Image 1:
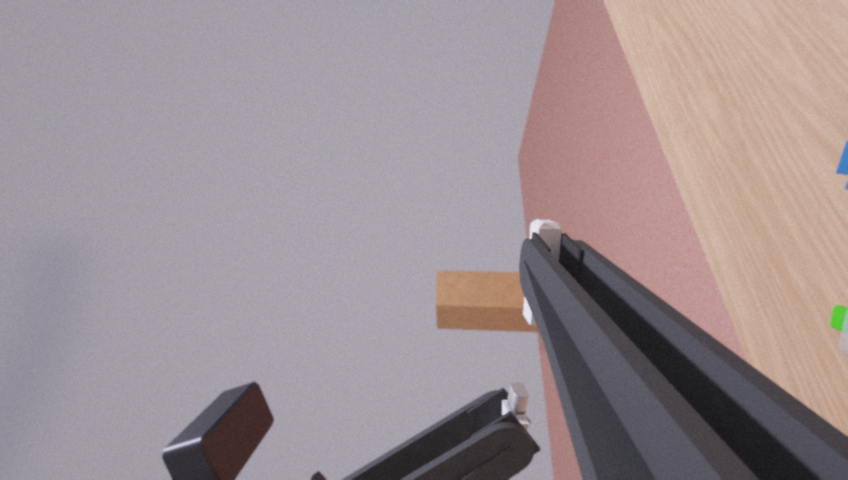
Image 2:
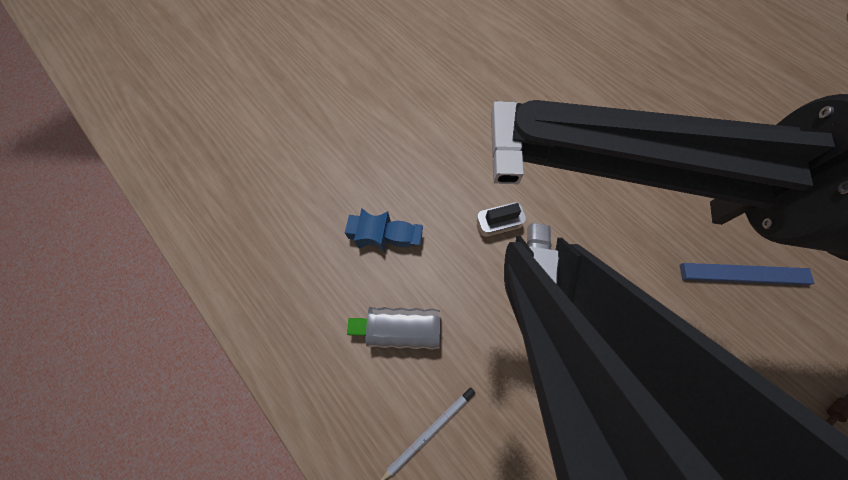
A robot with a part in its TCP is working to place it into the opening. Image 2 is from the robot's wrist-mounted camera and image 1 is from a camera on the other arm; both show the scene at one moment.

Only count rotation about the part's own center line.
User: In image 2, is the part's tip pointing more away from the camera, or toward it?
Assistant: Away
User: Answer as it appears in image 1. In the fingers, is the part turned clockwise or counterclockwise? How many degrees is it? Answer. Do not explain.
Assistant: Counterclockwise, 6 deg
